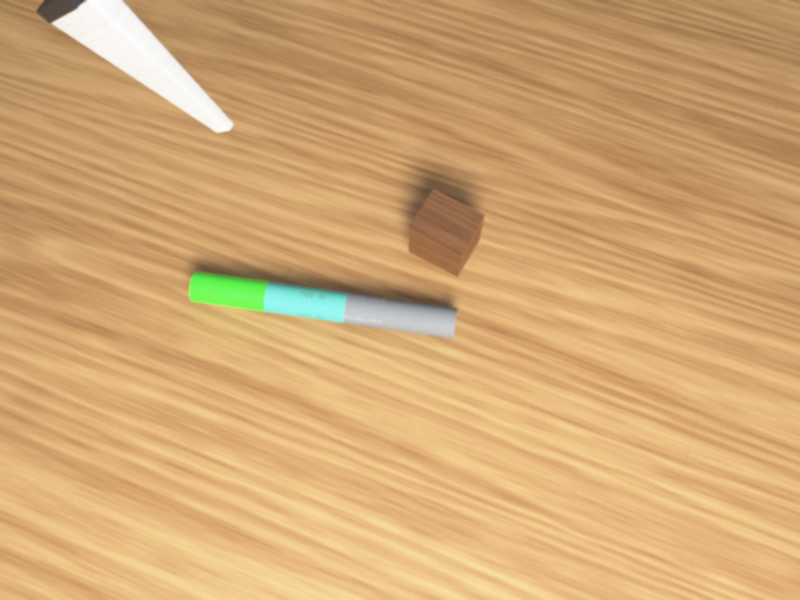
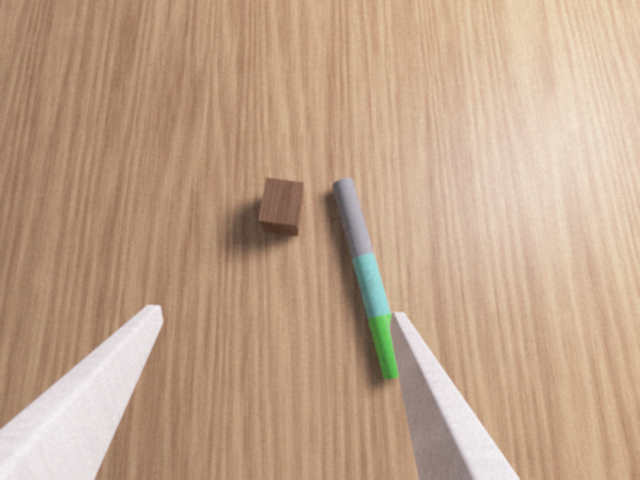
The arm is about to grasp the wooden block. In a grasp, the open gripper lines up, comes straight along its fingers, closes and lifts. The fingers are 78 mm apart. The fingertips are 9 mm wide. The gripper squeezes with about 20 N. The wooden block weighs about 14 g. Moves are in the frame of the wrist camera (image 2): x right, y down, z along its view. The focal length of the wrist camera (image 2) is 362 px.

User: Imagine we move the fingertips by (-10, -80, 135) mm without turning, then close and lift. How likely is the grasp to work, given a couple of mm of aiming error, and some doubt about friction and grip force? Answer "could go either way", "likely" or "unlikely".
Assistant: could go either way
